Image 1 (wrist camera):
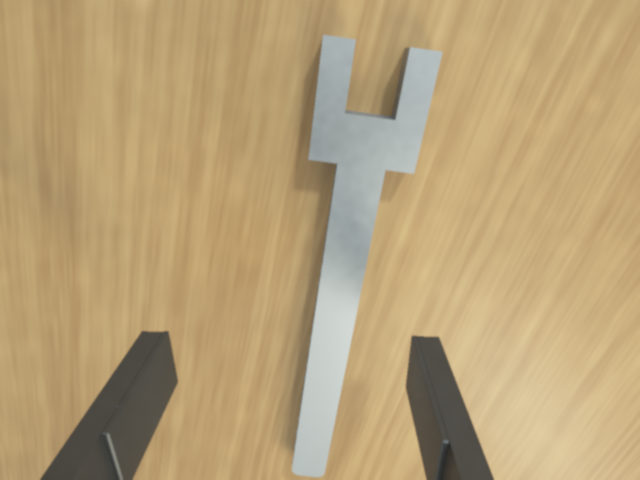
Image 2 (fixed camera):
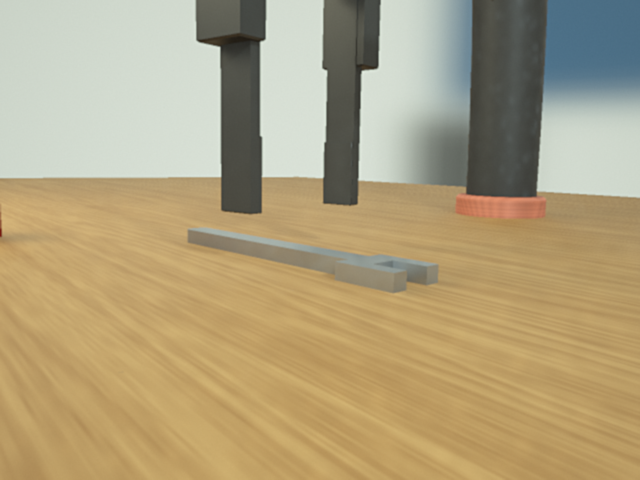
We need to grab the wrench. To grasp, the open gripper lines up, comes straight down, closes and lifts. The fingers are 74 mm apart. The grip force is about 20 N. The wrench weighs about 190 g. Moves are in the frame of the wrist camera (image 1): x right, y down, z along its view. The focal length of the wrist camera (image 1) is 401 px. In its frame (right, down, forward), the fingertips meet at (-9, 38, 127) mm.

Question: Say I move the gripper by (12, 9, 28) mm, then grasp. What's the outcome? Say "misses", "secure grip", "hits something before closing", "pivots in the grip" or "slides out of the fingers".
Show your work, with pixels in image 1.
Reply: Open fingertips: (232, 359) and (423, 363)
Their height above the table: 4 mm
Way in: clear.
The fingers overlap it by 4 mm from their tips.
Width at the pads: 16 mm
Once gripped, the pads press on it head-on.
Weight: about 190 g
Center of mass: (338, 289), 33 mm horizontally from the middle of where it's gripped
The pads can hold that.
Answer: secure grip

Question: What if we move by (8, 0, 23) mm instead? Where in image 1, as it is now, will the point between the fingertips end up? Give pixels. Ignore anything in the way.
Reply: (315, 340)

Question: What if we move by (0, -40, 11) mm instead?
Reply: (292, 232)
